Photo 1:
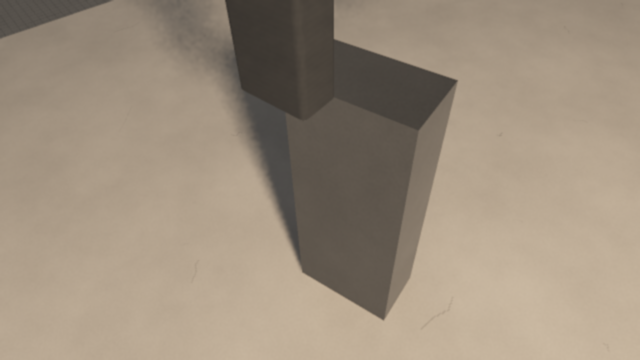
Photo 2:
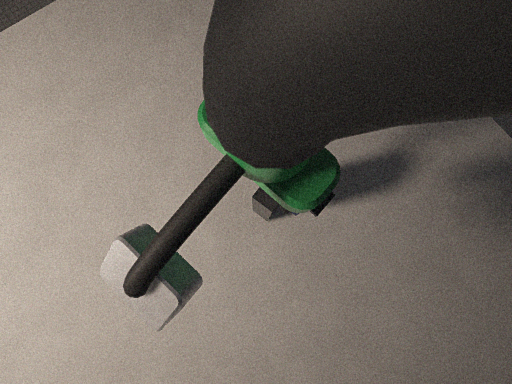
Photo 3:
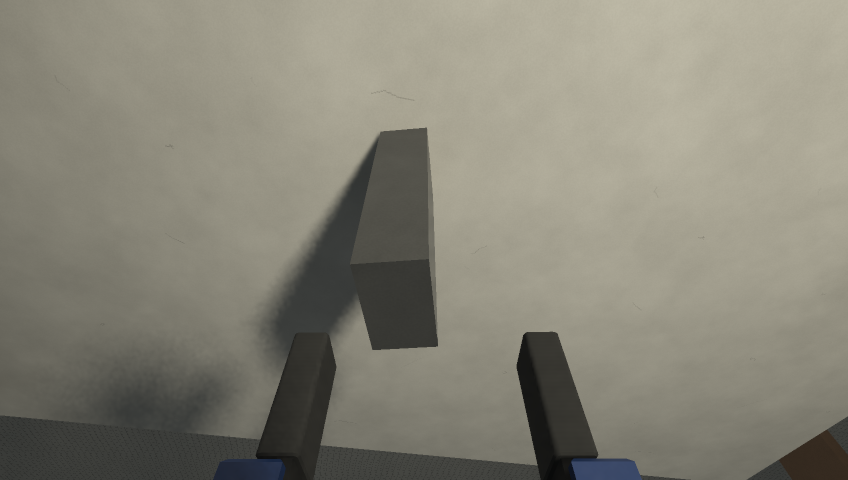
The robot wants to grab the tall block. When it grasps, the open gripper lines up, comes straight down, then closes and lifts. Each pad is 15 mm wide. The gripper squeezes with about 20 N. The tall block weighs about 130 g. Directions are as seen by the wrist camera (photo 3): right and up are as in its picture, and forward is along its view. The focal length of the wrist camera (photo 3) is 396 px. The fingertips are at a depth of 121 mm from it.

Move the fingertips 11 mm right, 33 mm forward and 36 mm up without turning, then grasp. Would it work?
No

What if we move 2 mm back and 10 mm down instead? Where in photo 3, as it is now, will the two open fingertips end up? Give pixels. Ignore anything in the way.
(332, 383) and (520, 383)

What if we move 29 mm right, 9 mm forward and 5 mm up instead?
(428, 327) and (602, 327)

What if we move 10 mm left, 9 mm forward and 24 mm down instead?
(308, 415) and (481, 414)

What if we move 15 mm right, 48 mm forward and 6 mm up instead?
(393, 303) and (525, 303)

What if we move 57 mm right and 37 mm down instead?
(518, 470) and (705, 470)

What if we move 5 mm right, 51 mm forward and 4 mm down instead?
(371, 326) and (502, 325)

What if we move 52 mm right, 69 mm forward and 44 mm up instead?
(474, 218) and (593, 218)
